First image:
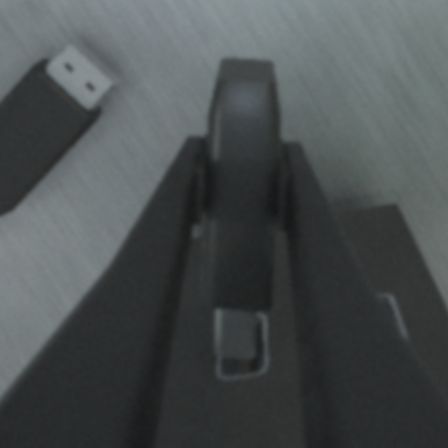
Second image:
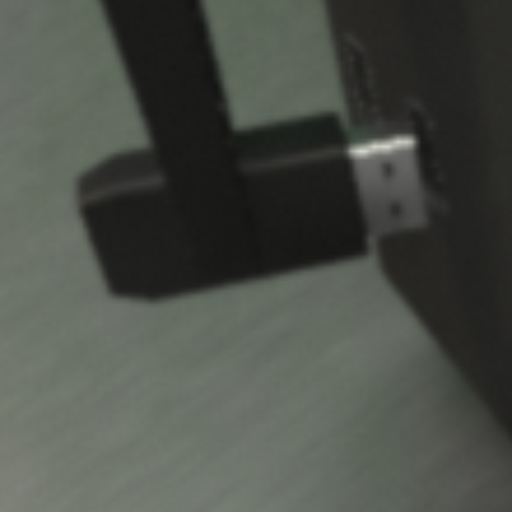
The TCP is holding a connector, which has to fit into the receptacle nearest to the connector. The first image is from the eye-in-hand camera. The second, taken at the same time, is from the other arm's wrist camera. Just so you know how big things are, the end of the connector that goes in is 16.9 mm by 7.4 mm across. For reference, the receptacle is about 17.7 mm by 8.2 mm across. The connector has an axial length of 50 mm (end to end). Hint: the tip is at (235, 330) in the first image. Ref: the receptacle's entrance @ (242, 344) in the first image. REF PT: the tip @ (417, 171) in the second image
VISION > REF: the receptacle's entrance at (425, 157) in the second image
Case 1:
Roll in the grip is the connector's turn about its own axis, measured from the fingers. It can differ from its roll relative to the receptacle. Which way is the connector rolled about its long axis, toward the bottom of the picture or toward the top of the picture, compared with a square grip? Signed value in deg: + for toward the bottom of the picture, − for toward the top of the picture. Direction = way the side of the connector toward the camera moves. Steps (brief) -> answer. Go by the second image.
Across its tip, its midline runs from (409, 125) to (425, 214)
Square in the fingers, that would run from (409, 125) to (425, 214)
So it's rolled about 0°
So: 0

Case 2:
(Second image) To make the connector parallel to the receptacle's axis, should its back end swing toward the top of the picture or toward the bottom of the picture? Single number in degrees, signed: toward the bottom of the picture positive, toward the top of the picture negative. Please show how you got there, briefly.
Tip at (417, 171)
50 mm back along its center line: (95, 237)
If it were straight, that would be at (108, 283)
The difference has a component of 48.9 px toward the top of the picture
At about 6.83 px/mm, that's 48.9 / 6.83 = 7.2 mm
Its back end leans asin(7.2 / 50) = 8° that way, so its tip points toward the bottom of the picture
So: 8

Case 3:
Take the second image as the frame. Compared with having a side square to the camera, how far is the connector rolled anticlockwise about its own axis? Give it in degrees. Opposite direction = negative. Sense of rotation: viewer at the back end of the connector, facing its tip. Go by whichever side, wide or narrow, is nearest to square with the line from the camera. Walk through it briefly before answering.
Across its tip, its midline runs from (409, 125) to (425, 214)
Square to the camera, that would run from (406, 118) to (429, 223)
So it's rolled about 34° clockwise
So: -34

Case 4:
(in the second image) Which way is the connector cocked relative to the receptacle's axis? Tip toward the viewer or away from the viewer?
toward

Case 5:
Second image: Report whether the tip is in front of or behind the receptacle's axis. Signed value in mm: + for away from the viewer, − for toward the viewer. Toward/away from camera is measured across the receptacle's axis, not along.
-0.1
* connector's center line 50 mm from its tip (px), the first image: (246, 69)
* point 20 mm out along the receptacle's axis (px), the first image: (219, 243)
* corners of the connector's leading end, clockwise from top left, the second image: (405, 113), (413, 138), (429, 227), (421, 202)
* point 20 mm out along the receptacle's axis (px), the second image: (308, 199)
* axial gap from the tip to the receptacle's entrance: 2.1 mm
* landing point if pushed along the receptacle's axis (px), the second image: (429, 167)
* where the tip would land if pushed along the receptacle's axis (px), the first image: (237, 341)
